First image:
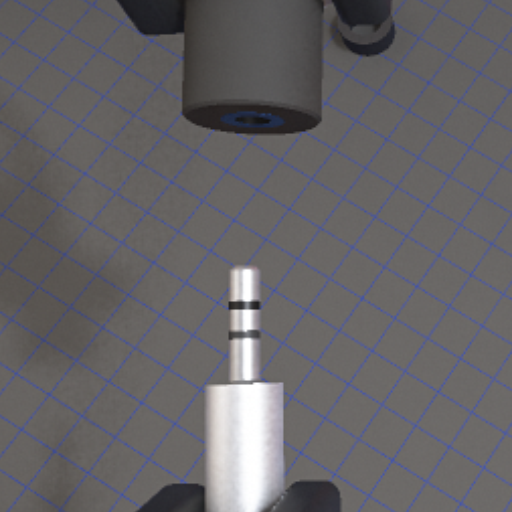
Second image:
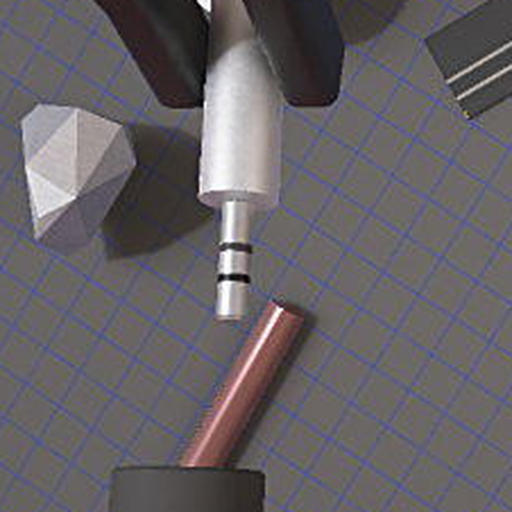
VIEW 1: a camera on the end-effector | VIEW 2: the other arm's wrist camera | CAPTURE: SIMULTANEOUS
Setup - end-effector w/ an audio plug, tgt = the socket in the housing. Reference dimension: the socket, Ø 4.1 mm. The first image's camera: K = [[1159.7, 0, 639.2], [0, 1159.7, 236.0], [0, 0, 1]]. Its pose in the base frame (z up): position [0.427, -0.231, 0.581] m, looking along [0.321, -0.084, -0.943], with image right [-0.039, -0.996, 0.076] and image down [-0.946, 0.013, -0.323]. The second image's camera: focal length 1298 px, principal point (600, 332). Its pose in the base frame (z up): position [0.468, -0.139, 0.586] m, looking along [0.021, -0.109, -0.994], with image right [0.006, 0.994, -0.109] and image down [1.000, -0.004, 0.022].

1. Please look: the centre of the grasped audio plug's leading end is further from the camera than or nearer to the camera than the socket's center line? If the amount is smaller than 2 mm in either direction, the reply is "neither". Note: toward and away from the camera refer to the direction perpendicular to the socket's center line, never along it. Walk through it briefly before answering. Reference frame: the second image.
The second image: tip at (232, 321), socket at (190, 469)
The first image: tip at (244, 266), socket at (252, 120)
Let g be the gap along the axis, d the offset away from the second image's camera, and s the offset to the right in the second image
s ≈ 3.4 mm
In the second image it looks 16.6 mm out along the axis: 1.0 g - 0.05 d = 16.6
In the first image it looks -0.5 mm across the axis (right is positive): 0.6 d - 0.8 s = -0.5
Solving: g = 16.8 mm, d = 3.7 mm
Answer: further
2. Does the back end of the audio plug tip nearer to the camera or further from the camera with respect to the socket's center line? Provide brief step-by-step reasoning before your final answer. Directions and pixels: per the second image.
Tip at (232, 321)
30 mm back along its center line: (246, 68)
If it were straight, that would be at (247, 65)
The difference has a component of 3.2 px further from the camera
At about 2.95 px/mm, that's 3.2 / 2.95 = 1.1 mm
Its back end leans asin(1.1 / 30) = 2° that way, so its tip points nearer to the camera
Answer: further
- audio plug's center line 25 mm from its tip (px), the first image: (244, 478)
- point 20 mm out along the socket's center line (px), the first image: (248, 288)
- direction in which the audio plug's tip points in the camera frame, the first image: [-0.04, -0.99, 0.11]
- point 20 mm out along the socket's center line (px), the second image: (201, 285)
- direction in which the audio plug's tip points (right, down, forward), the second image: [0.00, 0.98, -0.19]
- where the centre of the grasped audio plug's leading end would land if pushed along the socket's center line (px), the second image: (223, 472)
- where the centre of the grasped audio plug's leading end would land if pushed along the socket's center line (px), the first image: (248, 129)
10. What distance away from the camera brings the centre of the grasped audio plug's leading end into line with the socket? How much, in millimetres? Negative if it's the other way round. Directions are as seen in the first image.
-5.0
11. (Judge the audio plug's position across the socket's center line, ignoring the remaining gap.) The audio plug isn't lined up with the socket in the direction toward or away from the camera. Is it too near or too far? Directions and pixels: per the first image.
Too far
